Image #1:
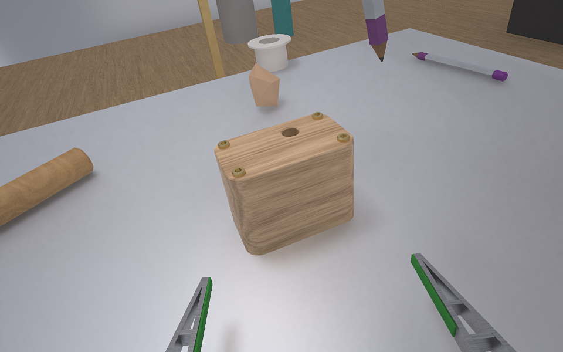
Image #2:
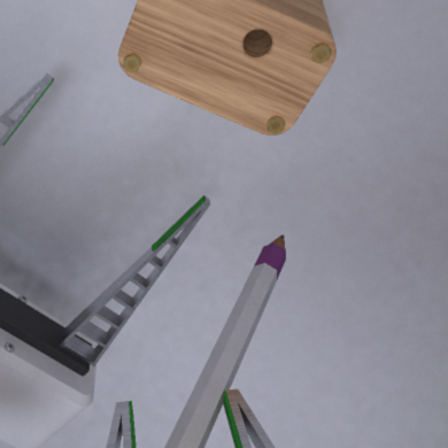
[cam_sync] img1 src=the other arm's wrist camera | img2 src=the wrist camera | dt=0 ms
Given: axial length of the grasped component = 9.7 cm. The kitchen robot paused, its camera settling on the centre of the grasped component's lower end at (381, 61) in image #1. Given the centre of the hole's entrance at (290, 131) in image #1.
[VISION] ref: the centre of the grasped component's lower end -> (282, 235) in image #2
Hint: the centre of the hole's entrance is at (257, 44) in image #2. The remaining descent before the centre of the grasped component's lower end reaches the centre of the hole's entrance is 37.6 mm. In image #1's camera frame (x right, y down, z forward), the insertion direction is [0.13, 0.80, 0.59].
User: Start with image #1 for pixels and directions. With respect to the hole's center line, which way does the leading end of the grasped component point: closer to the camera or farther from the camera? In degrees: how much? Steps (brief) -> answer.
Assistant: If it were straight, the grasped component would be seen about 71° from end-on
It's seen about 57° from end-on
Its tail end leans 71 - 57 = 14° closer to the camera, so its leading end points farther from the camera
Answer: Farther, 14 degrees
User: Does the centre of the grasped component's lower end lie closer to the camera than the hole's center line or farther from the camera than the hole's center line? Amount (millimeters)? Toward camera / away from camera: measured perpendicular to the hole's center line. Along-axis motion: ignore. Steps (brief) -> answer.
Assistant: Image #1: leading end at (381, 61), hole at (290, 131)
Image #2: leading end at (282, 235), hole at (257, 44)
Let g be the gap along the axis, d the offset away from image #1's camera, and s the offset to the right in image #1
s ≈ 39.7 mm
In image #1 it looks 21.2 mm out along the axis: 0.87 g + 0.48 d - 0.06 s = 21.2
In image #2 it looks 5.7 mm across the axis (right is positive): 0.84 d + 0.55 s = 5.7
Solving: g = 37.7 mm, d = -19.2 mm
Answer: Closer, 19.2 mm
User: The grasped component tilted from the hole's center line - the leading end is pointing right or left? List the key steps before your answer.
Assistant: Leading end at (381, 61)
20 mm back along its center line: (373, 9)
If it were straight, that would be at (384, 1)
The difference has a component of 12.4 px left
At about 3.12 px/mm, that's 12.4 / 3.12 = 4.0 mm
Its tail end leans asin(4.0 / 20) = 12° that way, so its leading end points right
Answer: Right
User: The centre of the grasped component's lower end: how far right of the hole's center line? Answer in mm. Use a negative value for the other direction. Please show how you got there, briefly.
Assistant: Leading end at (381, 61), hole at (290, 131)
Gap along the axis ≈ 37.6 mm
Pushed straight in, it lands at (378, 147)
Its miss has a component of 86.8 px right
Scale that way ≈ 2.19 px/mm
Offset = 86.8 / 2.19 = 39.6 mm
Answer: 39.6
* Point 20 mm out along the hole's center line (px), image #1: (285, 93)
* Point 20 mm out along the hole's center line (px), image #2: (258, 71)
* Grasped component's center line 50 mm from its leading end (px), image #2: (227, 354)
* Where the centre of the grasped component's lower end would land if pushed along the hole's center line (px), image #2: (278, 167)
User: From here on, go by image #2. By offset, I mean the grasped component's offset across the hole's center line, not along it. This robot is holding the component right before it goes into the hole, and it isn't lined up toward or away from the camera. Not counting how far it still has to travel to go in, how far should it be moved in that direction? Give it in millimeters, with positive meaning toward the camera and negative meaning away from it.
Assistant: +43.8 mm
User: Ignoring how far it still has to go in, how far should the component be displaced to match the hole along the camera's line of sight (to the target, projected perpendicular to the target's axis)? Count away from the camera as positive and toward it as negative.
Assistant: -43.8 mm
